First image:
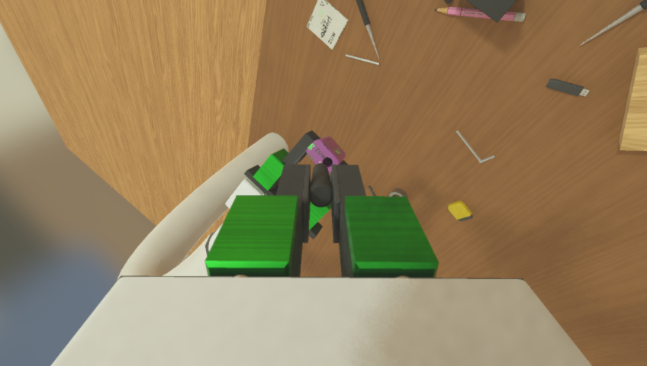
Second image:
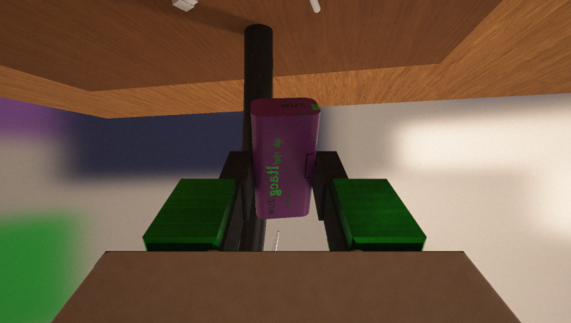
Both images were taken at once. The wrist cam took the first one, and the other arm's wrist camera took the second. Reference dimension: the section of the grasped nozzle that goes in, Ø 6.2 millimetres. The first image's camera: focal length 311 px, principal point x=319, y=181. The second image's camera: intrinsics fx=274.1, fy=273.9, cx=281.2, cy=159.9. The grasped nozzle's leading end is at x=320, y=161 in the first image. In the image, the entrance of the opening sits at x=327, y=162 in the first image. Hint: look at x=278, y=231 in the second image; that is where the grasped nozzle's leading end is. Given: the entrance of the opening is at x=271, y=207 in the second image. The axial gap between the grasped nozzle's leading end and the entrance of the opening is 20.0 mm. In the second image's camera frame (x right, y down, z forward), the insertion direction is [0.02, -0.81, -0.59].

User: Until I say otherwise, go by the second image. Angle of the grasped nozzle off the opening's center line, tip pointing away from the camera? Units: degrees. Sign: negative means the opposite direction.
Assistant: -7.9
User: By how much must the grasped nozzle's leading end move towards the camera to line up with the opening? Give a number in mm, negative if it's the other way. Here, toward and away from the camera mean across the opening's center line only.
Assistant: 1
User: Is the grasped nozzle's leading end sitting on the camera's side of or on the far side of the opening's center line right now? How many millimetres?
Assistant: Far side, 1 mm
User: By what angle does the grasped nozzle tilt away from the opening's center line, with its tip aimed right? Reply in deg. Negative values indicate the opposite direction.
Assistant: 5.9
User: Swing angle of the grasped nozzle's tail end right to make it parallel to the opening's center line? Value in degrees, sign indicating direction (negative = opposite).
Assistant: 5.9
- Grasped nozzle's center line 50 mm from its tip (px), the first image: x=320, y=169
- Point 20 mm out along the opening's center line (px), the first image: x=323, y=165
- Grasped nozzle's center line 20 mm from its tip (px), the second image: x=274, y=248
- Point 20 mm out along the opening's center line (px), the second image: x=271, y=232
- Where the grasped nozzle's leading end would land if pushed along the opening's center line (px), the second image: x=278, y=206
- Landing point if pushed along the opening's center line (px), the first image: x=324, y=158
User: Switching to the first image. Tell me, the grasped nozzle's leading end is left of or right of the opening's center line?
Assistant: Left
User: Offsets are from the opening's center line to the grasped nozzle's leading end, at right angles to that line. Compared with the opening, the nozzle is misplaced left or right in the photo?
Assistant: Left
